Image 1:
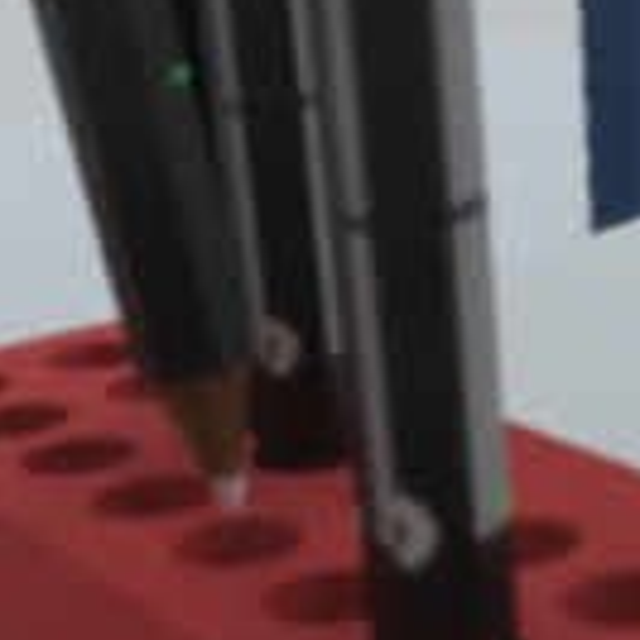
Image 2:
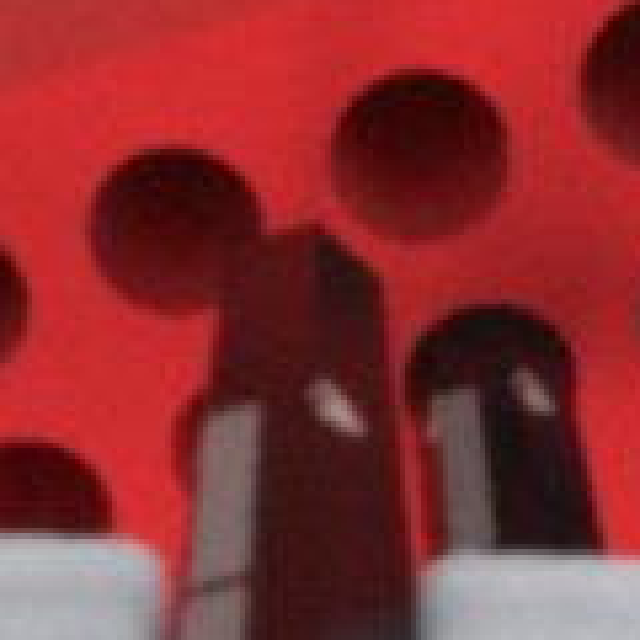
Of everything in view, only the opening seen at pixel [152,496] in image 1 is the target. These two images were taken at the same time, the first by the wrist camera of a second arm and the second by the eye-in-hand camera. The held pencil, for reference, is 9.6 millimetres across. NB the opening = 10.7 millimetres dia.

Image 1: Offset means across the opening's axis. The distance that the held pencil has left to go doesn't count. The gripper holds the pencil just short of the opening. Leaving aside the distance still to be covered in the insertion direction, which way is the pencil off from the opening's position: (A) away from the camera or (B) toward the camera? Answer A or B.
B

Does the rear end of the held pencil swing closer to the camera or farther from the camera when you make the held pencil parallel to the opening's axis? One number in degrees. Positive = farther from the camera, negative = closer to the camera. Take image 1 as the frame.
0

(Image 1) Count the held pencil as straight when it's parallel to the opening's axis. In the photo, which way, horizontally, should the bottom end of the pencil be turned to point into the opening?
Left

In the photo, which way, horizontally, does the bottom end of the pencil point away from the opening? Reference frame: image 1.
Right

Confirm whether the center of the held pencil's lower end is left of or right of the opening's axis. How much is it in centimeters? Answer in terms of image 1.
right, 0.63 cm
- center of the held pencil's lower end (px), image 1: [234, 508]
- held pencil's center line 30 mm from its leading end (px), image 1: [133, 127]
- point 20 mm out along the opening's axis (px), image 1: [115, 250]
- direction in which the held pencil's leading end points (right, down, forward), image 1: [0.22, 0.86, 0.45]
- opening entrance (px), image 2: [419, 158]
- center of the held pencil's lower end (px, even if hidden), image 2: [298, 251]
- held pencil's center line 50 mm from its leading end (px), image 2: [292, 554]
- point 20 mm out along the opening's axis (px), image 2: [431, 285]
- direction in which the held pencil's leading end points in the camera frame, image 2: [0.02, -0.35, 0.94]
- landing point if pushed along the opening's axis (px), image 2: [298, 250]
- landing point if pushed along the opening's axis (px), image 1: [235, 511]
